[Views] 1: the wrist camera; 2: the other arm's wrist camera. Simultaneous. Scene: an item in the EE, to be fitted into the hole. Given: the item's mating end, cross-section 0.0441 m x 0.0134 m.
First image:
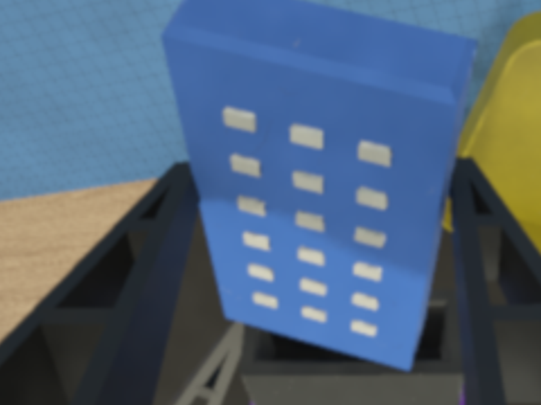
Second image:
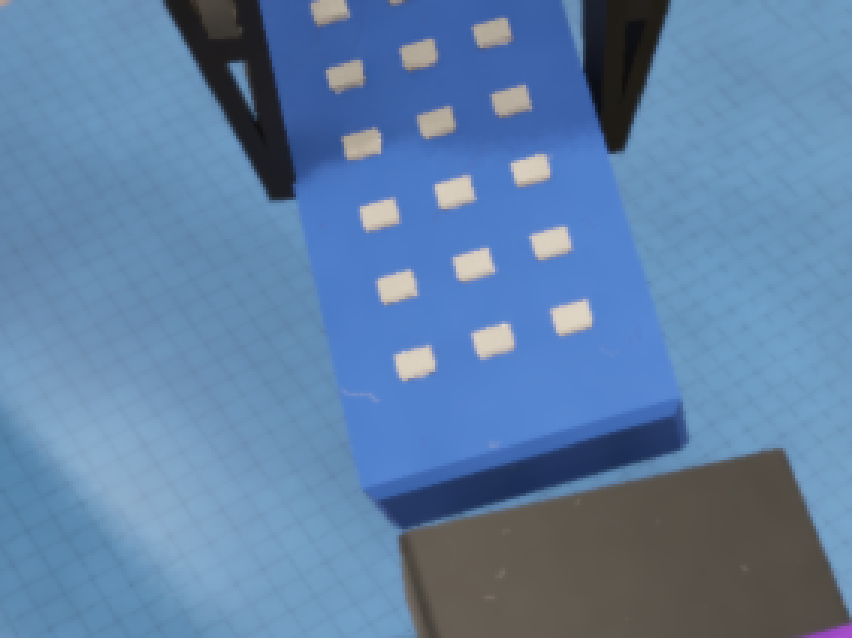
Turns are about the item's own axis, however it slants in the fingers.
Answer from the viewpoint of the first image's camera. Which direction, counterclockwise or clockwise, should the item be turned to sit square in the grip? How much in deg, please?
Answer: counterclockwise, 16 degrees

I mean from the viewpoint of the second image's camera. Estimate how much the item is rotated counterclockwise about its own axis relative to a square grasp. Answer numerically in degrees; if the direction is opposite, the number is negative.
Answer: 16
